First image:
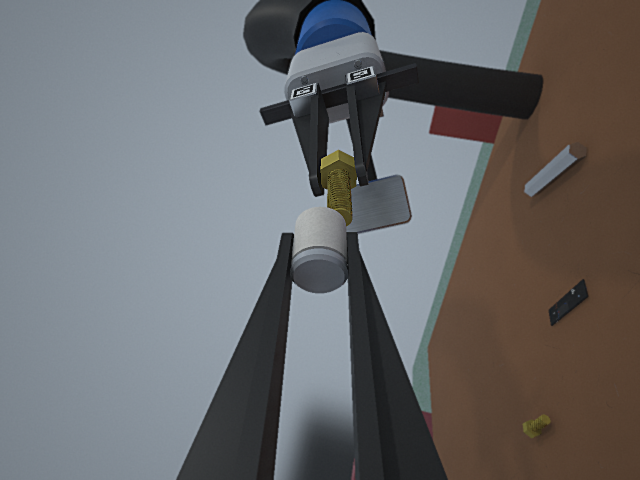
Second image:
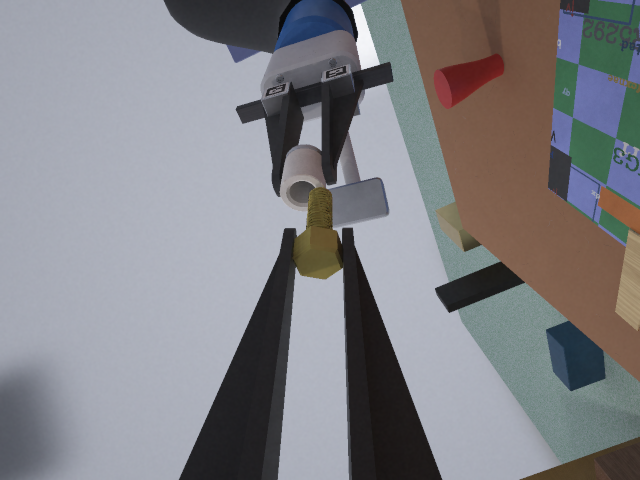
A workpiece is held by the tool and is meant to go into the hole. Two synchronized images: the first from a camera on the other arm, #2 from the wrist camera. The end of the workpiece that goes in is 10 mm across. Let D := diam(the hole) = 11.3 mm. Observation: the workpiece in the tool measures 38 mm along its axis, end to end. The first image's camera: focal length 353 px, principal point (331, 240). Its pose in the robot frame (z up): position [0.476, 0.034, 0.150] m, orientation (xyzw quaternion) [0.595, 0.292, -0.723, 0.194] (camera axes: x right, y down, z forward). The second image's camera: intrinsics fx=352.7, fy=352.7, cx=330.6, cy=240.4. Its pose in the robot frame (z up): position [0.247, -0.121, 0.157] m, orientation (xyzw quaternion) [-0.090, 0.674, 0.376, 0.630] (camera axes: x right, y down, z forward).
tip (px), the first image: (339, 219)
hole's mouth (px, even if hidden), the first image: (320, 226)
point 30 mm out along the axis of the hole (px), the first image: (322, 181)
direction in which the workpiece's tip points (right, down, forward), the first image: [0.00, 0.68, -0.73]
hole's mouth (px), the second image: (302, 194)
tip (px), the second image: (320, 196)
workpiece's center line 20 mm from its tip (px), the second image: (319, 229)
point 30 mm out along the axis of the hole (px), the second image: (297, 244)
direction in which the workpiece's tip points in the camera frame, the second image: [0.00, -0.69, 0.72]
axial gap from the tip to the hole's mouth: 2.0 mm
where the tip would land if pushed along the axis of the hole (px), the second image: (320, 193)
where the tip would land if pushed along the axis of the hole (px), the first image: (339, 222)
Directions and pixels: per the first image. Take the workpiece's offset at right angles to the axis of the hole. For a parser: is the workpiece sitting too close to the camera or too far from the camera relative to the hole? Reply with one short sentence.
It is too close to the camera.
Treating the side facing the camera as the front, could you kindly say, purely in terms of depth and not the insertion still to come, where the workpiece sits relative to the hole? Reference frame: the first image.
In front of it
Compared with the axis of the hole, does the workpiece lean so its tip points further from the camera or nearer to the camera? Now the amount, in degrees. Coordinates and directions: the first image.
0°
